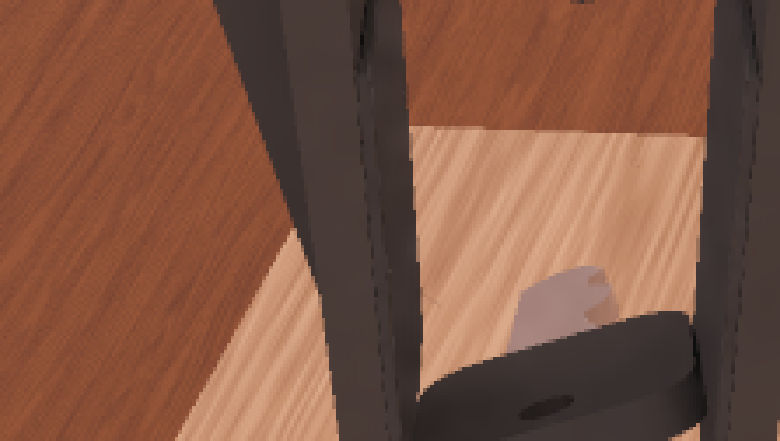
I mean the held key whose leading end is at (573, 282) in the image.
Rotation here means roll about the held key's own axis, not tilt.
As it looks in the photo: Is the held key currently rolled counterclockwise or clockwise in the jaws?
Counterclockwise
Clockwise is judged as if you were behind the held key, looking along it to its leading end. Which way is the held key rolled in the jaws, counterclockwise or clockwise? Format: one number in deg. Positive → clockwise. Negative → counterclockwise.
-17.5
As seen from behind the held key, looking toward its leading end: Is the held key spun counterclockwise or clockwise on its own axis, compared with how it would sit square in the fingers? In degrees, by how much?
Counterclockwise, 17.5°
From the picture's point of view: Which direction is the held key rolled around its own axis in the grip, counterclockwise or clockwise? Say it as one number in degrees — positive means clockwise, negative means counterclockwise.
-17.5
